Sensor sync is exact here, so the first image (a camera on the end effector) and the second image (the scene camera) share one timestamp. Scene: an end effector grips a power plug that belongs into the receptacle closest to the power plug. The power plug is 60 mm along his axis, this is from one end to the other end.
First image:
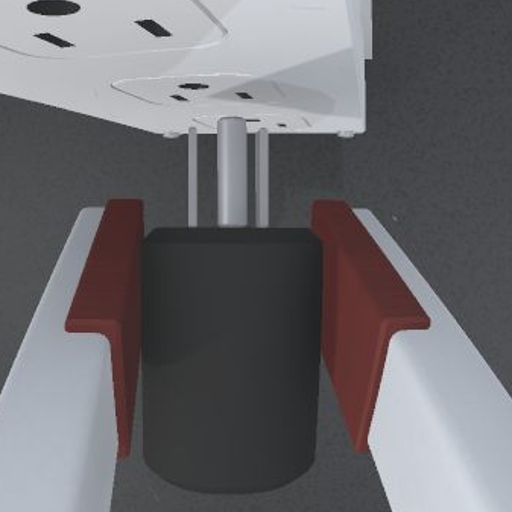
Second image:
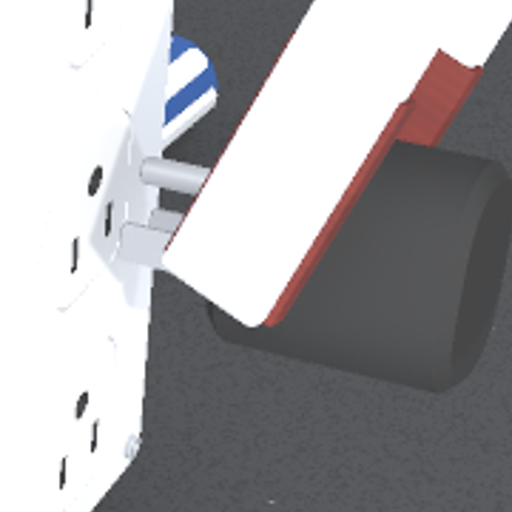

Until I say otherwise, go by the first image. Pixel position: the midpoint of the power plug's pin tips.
(229, 124)
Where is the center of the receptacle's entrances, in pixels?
(203, 92)
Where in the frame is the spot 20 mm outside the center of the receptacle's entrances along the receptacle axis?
(202, 203)
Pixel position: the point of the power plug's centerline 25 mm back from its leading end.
(229, 267)
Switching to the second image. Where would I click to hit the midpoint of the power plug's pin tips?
(139, 203)
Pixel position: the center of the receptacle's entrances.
(93, 211)
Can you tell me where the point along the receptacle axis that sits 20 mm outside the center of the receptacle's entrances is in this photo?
(202, 243)
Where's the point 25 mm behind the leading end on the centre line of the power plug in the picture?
(279, 235)
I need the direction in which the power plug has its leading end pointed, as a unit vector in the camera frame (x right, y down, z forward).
[-0.88, -0.26, 0.39]
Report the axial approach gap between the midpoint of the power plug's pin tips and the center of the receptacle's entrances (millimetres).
6.1
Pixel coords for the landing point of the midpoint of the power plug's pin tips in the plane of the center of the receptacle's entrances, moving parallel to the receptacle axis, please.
(106, 193)
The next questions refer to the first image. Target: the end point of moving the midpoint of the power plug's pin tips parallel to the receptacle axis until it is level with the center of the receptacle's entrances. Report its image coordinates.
(229, 90)
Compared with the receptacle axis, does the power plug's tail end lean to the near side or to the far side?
near side
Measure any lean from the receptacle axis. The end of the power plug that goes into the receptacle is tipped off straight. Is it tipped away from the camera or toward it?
away
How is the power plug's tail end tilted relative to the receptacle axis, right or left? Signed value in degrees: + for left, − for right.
-1
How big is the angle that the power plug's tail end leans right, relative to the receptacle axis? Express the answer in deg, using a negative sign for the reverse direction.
+1
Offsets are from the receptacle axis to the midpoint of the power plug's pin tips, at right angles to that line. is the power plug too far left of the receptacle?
no
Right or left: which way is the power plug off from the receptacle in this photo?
It's off to the right.
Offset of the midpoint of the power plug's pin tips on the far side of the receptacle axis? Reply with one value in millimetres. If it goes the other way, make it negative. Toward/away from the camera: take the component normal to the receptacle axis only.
-2.1
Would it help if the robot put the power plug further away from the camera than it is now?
Yes
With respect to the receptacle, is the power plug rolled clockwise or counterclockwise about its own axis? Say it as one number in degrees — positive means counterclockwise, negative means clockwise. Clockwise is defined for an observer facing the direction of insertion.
-18
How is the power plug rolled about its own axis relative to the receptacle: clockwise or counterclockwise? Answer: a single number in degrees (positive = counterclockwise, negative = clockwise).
-18
